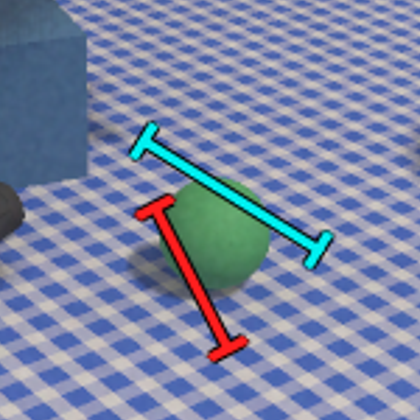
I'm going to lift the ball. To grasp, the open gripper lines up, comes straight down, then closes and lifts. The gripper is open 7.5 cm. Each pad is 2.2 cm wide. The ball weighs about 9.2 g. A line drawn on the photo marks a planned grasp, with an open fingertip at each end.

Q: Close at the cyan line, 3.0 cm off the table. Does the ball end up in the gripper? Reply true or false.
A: false
